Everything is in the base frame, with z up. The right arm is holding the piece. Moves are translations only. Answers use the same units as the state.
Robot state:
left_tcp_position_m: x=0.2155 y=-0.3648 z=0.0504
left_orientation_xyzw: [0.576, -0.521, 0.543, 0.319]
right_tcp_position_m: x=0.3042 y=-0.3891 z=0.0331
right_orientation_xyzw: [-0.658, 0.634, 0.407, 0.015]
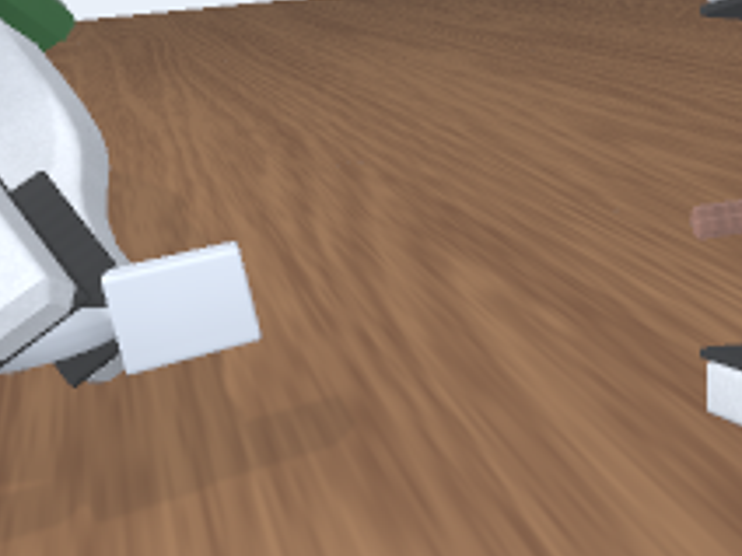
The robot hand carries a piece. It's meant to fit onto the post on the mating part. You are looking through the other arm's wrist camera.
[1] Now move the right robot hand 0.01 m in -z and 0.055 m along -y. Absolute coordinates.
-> x=0.3042 y=-0.4441 z=0.0231
